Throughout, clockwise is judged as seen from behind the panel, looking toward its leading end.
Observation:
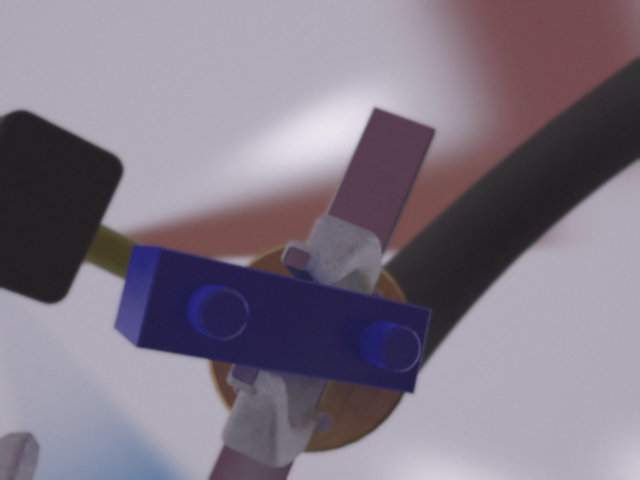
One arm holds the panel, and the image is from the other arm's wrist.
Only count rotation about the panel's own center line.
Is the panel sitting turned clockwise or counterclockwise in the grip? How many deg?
13 degrees clockwise
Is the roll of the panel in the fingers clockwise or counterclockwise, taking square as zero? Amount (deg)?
13 degrees clockwise
